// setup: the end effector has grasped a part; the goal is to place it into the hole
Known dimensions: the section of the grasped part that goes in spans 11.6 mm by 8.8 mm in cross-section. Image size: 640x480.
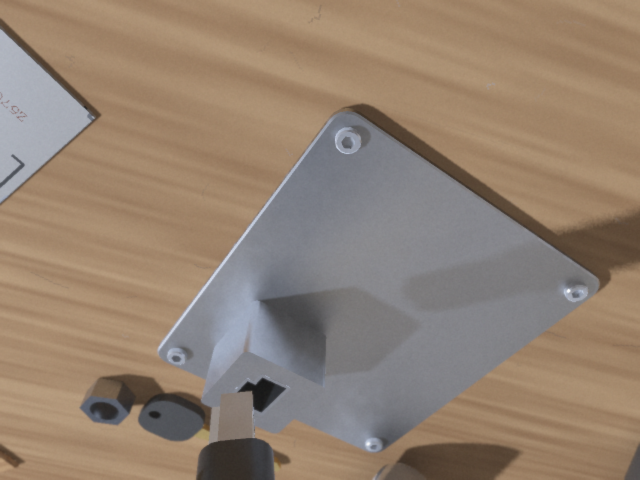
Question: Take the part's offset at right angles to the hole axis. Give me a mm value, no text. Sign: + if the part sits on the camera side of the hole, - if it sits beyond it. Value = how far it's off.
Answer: 8.5
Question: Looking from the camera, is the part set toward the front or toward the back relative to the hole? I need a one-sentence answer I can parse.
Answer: It is set toward the front.
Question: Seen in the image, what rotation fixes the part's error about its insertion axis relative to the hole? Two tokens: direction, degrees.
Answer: clockwise 35
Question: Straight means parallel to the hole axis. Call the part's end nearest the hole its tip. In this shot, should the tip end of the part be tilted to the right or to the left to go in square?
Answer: It should be tilted to the right.
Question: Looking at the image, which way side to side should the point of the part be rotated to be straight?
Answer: Right
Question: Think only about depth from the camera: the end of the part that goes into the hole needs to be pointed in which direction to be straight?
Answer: Toward the camera
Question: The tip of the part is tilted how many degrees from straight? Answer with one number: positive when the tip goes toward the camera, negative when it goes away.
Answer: -15°
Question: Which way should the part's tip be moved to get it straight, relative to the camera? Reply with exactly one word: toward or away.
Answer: toward
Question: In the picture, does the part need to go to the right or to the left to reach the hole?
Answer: It needs to go to the right.
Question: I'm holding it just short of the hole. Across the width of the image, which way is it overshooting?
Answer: To the left.
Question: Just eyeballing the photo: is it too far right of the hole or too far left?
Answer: It's too far left.
